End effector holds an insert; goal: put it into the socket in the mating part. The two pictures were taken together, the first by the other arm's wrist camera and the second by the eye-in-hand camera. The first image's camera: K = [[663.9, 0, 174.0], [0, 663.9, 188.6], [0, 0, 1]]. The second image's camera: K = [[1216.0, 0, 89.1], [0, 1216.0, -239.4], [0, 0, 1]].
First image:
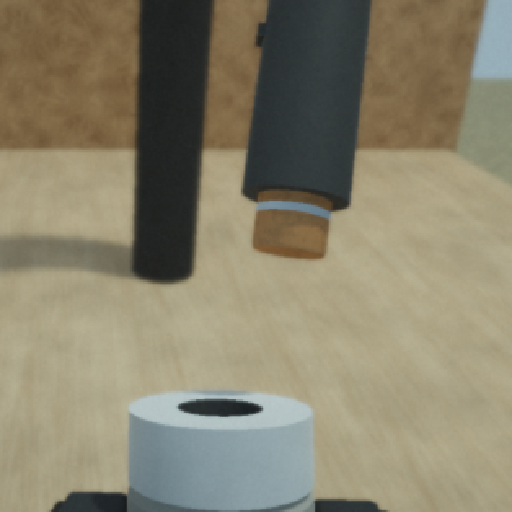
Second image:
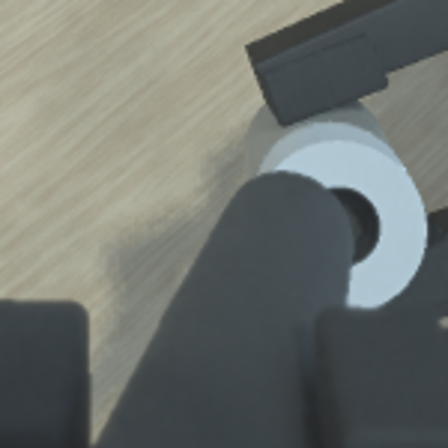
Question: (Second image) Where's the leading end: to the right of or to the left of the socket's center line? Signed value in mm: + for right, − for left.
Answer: -6.2

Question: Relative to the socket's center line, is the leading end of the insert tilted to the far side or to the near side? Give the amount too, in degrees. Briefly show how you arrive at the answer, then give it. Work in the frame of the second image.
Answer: Leading end at (291, 223)
50 mm back along its center line: (247, 356)
If it were straight, that would be at (337, 419)
The difference has a component of 78.8 px to the near side
At about 11.64 px/mm, that's 78.8 / 11.64 = 6.8 mm
Its rear end leans asin(6.8 / 50) = 8° that way, so its leading end points to the far side
So: Far side, 8 degrees

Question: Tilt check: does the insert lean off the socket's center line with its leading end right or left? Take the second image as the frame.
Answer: Right

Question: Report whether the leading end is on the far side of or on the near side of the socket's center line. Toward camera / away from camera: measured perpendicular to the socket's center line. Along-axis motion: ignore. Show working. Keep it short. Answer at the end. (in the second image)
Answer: The second image: leading end at (291, 223), socket at (340, 226)
The first image: leading end at (288, 252), socket at (219, 407)
Let g be the gap along the axis, d the offset away from the second image's camera, and s the offset to the right in the second image
s ≈ -6.2 mm
In the second image it looks -2.1 mm out along the axis: 0.34 g + 0.94 d + 0.04 s = -2.1
In the first image it looks 21.7 mm out along the axis: 0.98 g + 0.02 d - 0.2 s = 21.7
Solving: g = 21.1 mm, d = -9.6 mm
So: Near side

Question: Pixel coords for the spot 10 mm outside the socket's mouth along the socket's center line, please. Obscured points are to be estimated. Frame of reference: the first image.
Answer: (219, 332)

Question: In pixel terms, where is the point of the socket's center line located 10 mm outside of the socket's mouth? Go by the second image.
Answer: (348, 252)

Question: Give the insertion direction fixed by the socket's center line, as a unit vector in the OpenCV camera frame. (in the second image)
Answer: [0.08, 0.03, 1.00]

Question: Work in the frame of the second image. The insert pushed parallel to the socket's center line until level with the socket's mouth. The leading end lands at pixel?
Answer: (280, 173)

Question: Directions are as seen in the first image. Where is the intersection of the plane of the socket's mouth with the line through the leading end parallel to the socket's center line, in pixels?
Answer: (290, 400)

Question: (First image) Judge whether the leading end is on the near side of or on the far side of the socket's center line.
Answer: Far side

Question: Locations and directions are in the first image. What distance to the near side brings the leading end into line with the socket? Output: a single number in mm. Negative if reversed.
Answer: 5.9
